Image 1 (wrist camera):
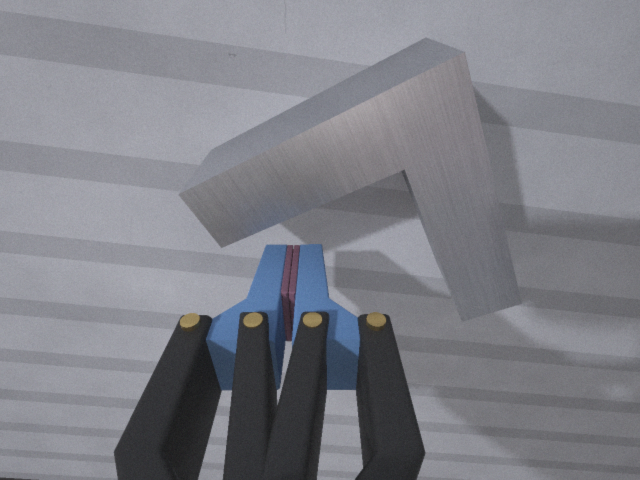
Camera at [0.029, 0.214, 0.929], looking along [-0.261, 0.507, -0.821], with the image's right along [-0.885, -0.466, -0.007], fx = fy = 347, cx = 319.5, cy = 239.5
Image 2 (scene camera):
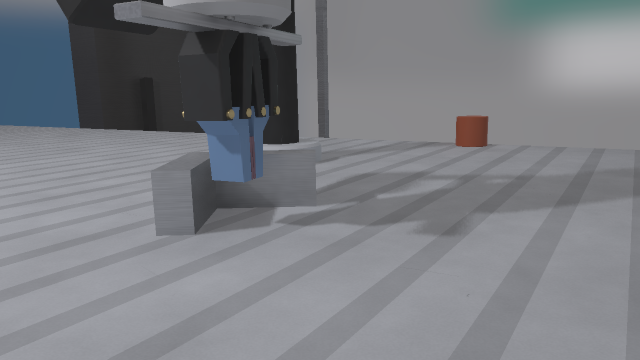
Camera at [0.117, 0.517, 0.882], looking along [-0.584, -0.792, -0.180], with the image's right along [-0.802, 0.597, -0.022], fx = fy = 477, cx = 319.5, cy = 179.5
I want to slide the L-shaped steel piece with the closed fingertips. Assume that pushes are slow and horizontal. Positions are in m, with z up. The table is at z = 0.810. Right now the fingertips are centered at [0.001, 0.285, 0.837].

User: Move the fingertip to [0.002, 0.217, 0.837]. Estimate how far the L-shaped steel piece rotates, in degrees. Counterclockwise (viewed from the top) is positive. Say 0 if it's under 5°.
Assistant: -38
